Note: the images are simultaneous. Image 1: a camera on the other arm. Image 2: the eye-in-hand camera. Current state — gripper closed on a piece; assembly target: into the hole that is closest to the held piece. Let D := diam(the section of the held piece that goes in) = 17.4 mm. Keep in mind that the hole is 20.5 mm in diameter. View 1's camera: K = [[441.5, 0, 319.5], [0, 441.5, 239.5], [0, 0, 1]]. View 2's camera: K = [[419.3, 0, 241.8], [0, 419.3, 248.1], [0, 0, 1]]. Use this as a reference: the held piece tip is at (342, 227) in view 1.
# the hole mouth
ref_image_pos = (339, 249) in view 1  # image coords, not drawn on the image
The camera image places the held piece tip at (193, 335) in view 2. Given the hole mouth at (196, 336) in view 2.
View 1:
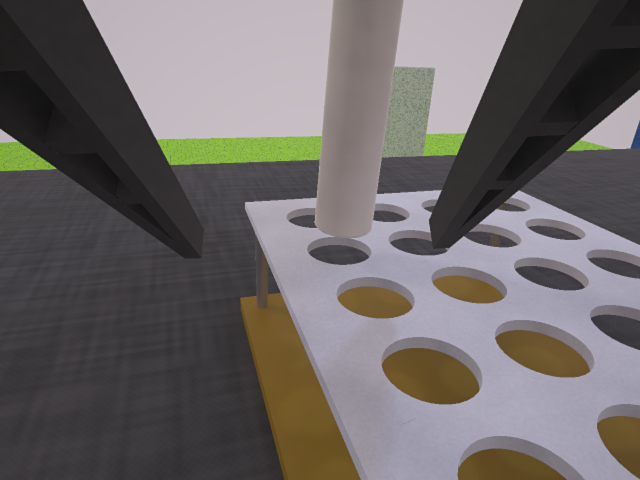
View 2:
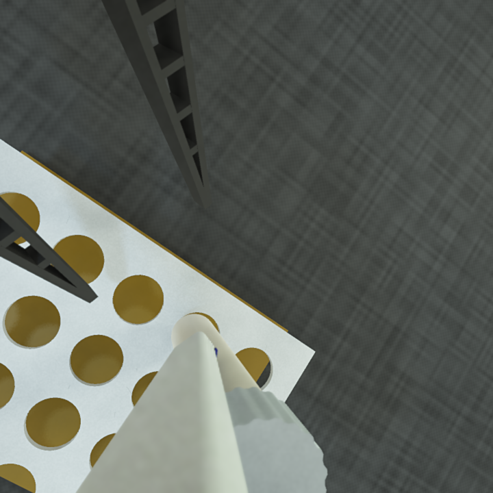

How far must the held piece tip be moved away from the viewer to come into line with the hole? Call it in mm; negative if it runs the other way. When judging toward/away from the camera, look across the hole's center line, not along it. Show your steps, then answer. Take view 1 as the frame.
View 1: tip at (342, 227), hole at (339, 249)
View 2: tip at (193, 335), hole at (196, 336)
Let g be the gap along the axis, d the offset away from view 1's camera, and s the offset to the right in view 1
s ≈ 0.7 mm
In view 1 it looks 6.8 mm out along the axis: 0.9 g + 0.43 d = 6.8
In view 2 it looks -1.2 mm out along the axis: 0.24 g + 0.97 d + 0.01 s = -1.2
Solving: g = 9.2 mm, d = -3.5 mm
=> 3.5
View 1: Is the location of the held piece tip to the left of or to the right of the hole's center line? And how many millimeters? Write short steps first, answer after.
Tip at (342, 227), hole at (339, 249)
Gap along the axis ≈ 9.2 mm
Pushed straight in, it lands at (341, 254)
Its miss has a component of 2.1 px to the right
Scale that way ≈ 3.17 px/mm
Offset = 2.1 / 3.17 = 0.7 mm
=> right, 0.7 mm
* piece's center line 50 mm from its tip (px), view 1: (362, 48)
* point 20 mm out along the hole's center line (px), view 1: (343, 190)
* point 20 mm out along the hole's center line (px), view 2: (203, 347)
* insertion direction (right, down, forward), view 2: [-0.24, 0.01, 0.97]
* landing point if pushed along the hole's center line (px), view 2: (190, 330)
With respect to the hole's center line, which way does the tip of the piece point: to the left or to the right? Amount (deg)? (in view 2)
right, 1°
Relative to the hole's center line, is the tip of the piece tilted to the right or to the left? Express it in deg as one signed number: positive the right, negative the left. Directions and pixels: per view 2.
1
